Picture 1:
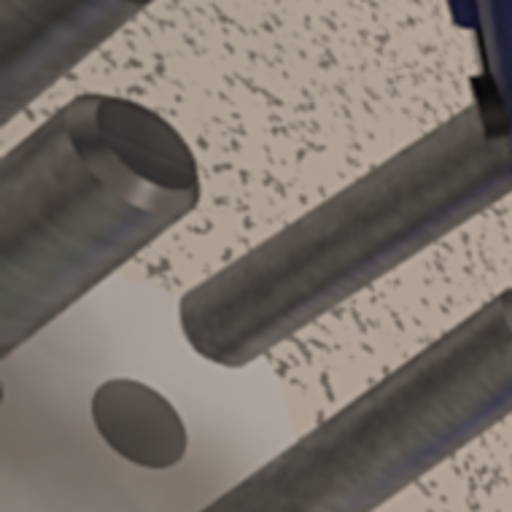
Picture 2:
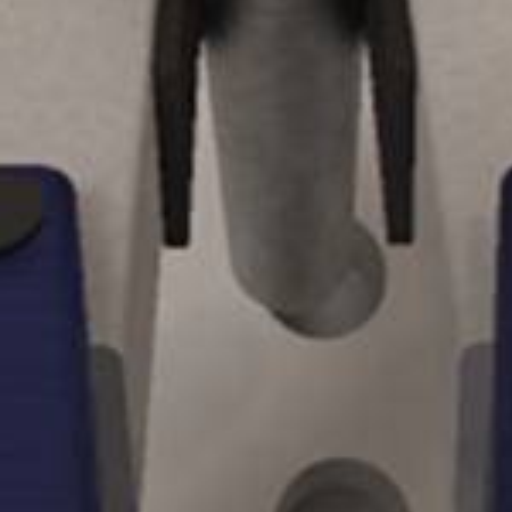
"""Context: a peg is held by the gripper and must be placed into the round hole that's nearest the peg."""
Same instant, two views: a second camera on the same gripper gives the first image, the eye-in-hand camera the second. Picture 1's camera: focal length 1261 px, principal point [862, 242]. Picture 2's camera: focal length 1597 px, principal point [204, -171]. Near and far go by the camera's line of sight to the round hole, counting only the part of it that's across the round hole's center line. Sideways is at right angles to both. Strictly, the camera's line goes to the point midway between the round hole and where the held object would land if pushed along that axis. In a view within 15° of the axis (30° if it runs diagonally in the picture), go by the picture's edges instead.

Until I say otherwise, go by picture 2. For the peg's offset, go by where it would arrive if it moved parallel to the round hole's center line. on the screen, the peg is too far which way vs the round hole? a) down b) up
a
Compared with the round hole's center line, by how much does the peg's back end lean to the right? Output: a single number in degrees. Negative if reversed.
0
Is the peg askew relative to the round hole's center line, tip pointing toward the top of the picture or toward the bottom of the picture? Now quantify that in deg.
5° down
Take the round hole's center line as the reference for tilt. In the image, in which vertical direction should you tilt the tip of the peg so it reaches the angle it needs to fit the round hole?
Up
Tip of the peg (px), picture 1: [207, 334]
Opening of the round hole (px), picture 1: [140, 422]
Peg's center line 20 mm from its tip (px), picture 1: [369, 228]
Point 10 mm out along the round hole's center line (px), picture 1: [212, 369]
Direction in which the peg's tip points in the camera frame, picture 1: [-0.84, 0.53, 0.10]
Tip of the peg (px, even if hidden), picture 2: [290, 256]
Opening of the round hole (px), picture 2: [321, 272]
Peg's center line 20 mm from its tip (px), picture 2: [286, 148]
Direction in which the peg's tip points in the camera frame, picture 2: [0.05, 0.57, 0.82]
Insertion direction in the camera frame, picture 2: [0.05, 0.49, 0.87]
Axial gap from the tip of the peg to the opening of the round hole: 11.8 mm
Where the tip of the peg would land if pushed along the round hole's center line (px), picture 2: [291, 294]
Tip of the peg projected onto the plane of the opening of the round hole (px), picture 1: [123, 398]
